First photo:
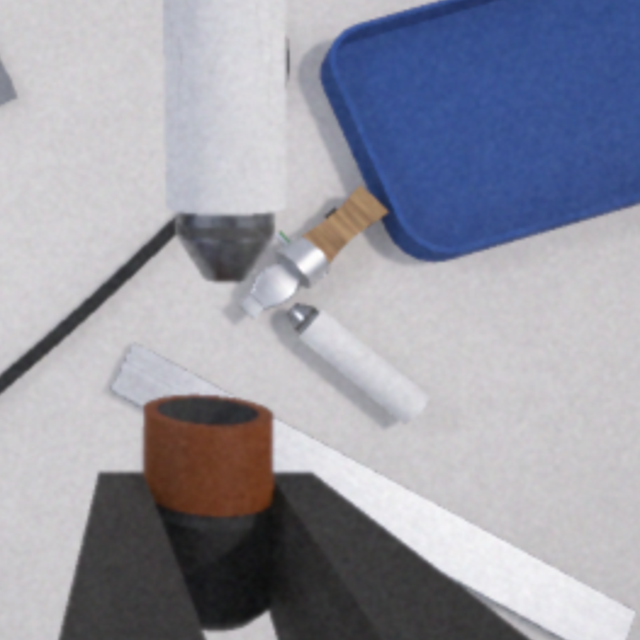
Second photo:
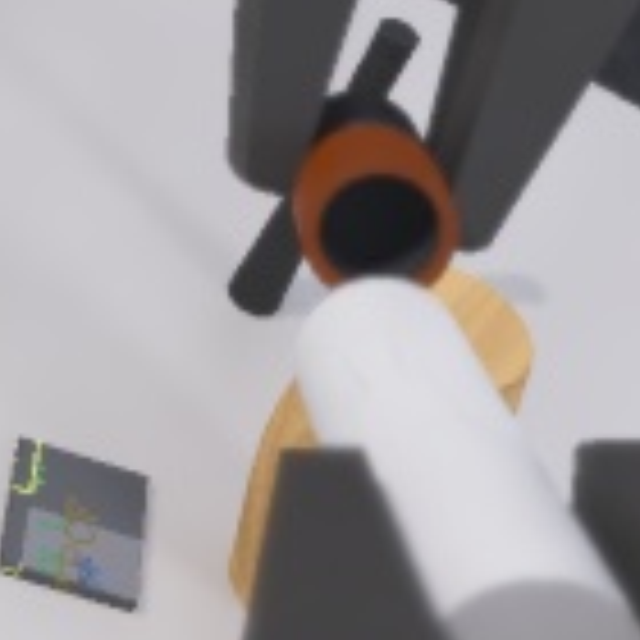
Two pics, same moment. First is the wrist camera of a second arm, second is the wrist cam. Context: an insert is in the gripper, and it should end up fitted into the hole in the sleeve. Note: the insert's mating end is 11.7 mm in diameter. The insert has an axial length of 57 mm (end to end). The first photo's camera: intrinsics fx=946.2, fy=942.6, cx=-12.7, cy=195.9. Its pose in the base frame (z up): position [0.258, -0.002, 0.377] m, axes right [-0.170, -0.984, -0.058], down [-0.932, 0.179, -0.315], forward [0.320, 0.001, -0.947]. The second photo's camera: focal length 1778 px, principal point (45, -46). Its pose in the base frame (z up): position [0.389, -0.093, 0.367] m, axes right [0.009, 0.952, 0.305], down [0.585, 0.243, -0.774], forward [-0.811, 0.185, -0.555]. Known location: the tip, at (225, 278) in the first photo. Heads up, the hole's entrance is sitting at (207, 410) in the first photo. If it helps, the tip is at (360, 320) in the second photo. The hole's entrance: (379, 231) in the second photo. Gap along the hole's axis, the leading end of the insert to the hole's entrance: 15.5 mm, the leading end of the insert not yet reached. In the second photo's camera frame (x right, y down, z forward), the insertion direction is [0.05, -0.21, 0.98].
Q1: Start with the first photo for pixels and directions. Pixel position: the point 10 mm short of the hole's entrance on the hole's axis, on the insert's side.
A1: (208, 328)
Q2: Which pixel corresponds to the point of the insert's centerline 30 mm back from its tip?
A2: (224, 30)
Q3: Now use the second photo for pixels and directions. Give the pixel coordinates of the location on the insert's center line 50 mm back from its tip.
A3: (501, 622)
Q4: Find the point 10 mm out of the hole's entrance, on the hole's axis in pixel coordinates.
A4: (393, 271)
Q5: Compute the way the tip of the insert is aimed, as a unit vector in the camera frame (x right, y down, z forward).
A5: [0.00, -0.16, 0.99]
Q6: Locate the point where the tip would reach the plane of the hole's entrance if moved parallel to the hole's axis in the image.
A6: (341, 254)
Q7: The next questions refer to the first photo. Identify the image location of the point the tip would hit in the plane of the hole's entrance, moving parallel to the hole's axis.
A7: (223, 403)
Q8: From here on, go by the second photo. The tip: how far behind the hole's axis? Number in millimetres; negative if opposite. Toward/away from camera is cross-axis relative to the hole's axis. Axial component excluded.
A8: 1.1
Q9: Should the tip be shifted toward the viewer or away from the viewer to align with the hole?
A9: Toward
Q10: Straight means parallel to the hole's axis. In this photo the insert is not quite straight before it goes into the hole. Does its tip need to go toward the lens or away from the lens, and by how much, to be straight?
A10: Toward the lens, 1.7°
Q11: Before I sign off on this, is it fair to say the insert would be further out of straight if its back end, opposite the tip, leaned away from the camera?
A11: No
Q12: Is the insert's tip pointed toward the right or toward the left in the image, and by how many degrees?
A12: Toward the left, 3.6°
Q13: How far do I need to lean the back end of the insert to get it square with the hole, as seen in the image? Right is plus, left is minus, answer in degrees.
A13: -3.6°
